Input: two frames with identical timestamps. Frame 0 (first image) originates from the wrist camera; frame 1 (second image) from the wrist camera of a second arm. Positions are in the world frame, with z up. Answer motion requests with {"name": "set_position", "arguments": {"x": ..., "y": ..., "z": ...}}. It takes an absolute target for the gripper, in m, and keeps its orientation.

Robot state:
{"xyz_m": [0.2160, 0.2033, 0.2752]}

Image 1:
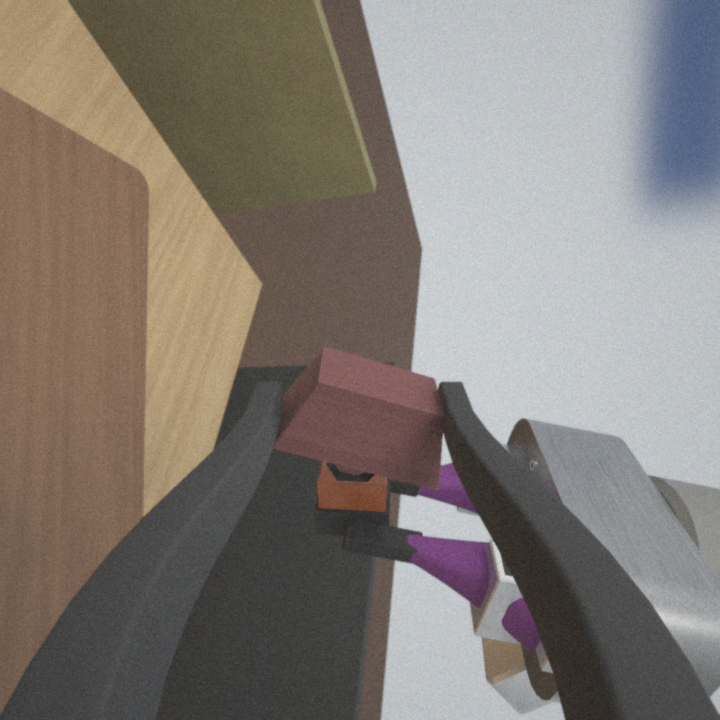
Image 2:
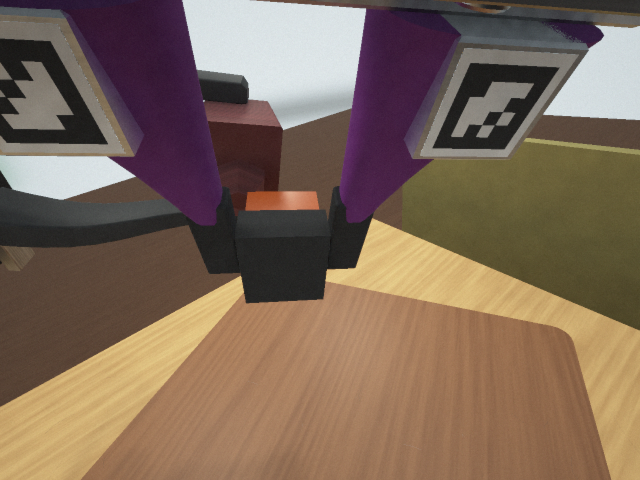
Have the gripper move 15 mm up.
{"name": "set_position", "arguments": {"x": 0.2160, "y": 0.2033, "z": 0.2902}}
